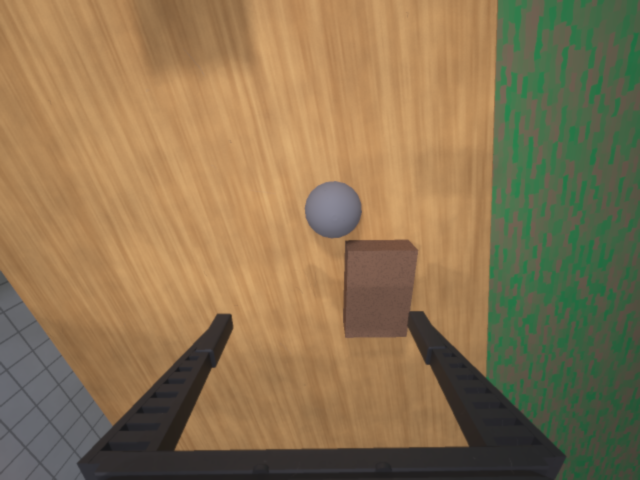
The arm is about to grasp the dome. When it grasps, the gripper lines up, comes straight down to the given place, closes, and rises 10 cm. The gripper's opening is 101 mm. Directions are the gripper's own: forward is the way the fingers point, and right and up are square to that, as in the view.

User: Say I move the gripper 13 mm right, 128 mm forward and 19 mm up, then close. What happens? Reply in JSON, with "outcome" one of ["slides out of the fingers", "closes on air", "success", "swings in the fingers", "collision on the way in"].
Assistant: {"outcome": "success"}
